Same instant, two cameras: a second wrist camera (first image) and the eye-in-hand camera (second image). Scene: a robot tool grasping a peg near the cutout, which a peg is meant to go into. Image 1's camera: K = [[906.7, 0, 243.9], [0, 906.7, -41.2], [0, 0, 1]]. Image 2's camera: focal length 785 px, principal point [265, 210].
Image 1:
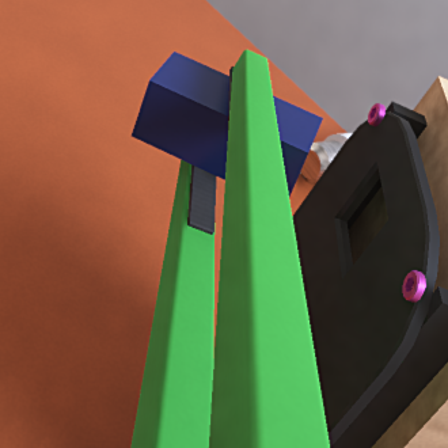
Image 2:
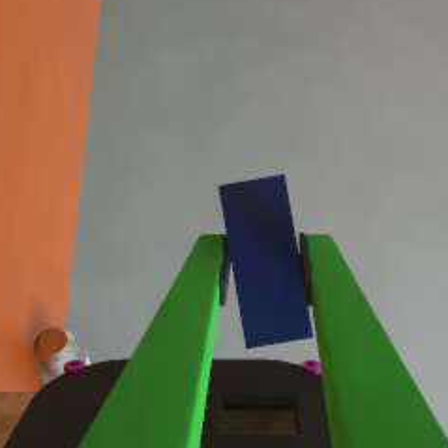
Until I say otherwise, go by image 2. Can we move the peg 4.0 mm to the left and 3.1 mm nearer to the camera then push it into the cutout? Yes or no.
No. Tilt the peg's rear end 10° to the right and 18° nearer to the camera, pivoting on its leading end. Then make that move, and push it straight in.

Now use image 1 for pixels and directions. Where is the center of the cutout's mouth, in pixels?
[359, 218]

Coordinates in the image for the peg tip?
[304, 162]

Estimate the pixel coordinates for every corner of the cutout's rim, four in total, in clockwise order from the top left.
[375, 165], [385, 219], [343, 273], [336, 217]

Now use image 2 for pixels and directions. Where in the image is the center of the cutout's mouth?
[257, 412]

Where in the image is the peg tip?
[280, 339]

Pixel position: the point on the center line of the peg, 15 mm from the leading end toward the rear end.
[265, 256]

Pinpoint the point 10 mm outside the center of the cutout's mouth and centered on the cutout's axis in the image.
[257, 361]

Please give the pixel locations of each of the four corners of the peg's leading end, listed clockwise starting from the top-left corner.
[249, 340], [311, 329], [313, 337], [246, 349]

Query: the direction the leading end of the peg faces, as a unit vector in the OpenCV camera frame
[0.17, 0.98, -0.04]

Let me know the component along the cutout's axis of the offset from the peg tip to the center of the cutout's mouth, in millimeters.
12.9 mm

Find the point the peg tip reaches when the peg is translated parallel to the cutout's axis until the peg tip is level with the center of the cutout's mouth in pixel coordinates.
[279, 403]

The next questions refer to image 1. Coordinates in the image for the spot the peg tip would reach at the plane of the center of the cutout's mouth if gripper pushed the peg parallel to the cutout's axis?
[369, 190]
